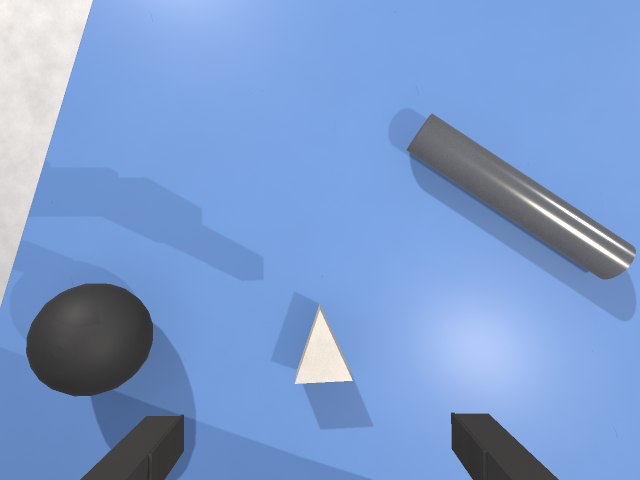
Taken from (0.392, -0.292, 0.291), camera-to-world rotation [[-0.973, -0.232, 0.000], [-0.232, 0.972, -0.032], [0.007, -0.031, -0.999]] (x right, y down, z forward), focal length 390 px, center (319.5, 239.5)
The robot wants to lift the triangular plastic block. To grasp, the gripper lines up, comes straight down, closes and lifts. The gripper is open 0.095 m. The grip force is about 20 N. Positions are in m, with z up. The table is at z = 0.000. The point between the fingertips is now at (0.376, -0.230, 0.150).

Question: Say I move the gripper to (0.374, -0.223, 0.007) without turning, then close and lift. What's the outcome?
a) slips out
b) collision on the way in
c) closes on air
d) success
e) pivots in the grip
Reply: d

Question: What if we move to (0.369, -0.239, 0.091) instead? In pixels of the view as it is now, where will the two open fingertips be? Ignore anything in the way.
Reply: (243, 363) and (429, 362)

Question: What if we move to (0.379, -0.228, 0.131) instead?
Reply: (191, 414) and (425, 412)

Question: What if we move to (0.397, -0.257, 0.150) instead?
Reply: (147, 343) and (413, 341)

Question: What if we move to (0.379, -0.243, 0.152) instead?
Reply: (185, 397) and (454, 394)

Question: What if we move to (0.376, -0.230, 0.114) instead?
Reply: (211, 395) and (423, 394)

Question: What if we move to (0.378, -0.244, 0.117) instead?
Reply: (213, 364) and (427, 362)

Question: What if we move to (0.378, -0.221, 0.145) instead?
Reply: (178, 447) and (435, 445)
